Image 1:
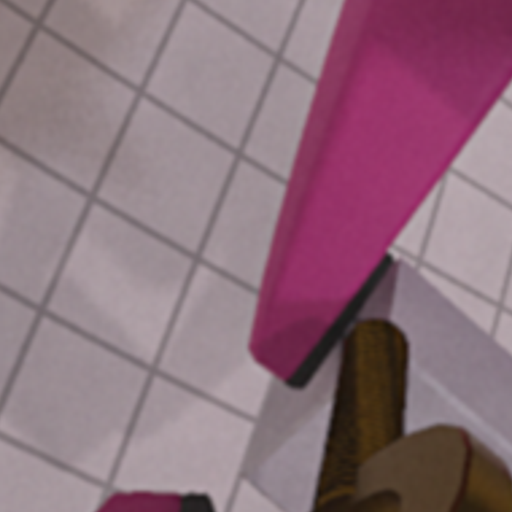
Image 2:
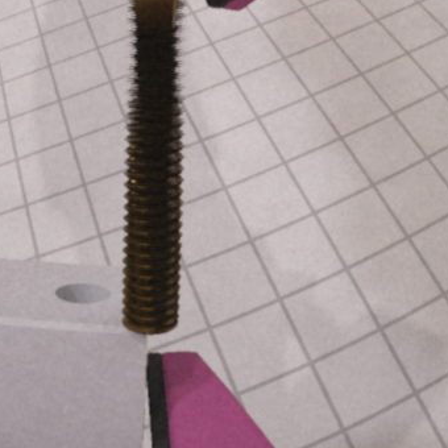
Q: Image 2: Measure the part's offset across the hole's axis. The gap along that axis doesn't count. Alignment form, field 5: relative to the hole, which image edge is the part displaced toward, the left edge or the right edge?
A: Right edge
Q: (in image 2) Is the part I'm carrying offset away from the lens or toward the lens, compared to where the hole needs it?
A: It's offset toward the lens.
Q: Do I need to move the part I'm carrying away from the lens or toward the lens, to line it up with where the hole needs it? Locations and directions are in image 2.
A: I need to move it away from the lens.
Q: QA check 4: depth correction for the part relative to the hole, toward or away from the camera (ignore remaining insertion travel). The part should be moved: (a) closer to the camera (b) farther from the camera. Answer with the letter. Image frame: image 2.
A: b
